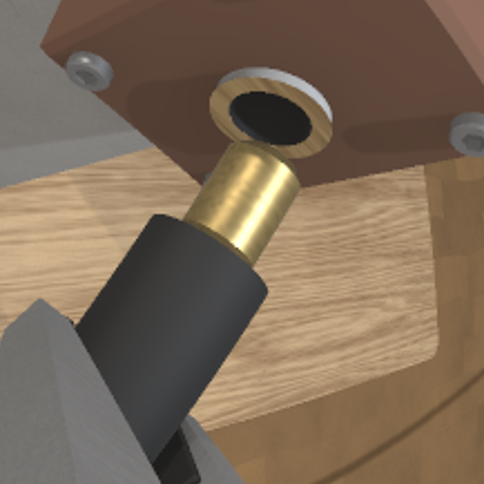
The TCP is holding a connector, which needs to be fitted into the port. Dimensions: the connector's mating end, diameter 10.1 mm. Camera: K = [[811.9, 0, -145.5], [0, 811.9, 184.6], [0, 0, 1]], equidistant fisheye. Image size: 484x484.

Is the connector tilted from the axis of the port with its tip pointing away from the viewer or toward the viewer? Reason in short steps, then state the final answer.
If it were straight, the connector would be seen about 58° from end-on
It's seen about 69° from end-on
Its tail end leans 69 - 58 = 11° away from the viewer, so its tip points toward the viewer
Final answer: Toward
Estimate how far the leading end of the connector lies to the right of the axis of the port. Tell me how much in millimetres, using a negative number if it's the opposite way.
1.3
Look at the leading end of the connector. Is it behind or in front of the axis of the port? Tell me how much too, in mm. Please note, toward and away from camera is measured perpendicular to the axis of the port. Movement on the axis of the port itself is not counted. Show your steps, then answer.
Tip at [270, 158], port at [270, 119]
Gap along the axis ≈ 4.5 mm
Pushed straight in, it lands at [278, 127]
Its miss has a component of 5.2 px away from the viewer
Scale that way ≈ 4.7 px/mm
Offset = 5.2 / 4.7 = 1.1 mm
Final answer: 1.1 mm behind
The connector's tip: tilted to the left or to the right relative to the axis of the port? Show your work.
Tip at [270, 158]
30 mm back along its center line: [130, 372]
If it were straight, that would be at [191, 394]
The difference has a component of 67.4 px to the left
At about 9.02 px/mm, that's 67.4 / 9.02 = 7.5 mm
Its tail end leans asin(7.5 / 30) = 14° that way, so its tip points to the right
Final answer: Right
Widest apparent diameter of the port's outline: 86 px
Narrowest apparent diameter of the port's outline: 50 px
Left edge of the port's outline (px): [228, 107]
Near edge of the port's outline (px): [276, 94]
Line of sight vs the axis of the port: 55 deg
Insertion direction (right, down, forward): [0.46, -0.83, 0.32]
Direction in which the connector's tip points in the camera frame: [0.60, -0.80, 0.04]
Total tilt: 18 deg
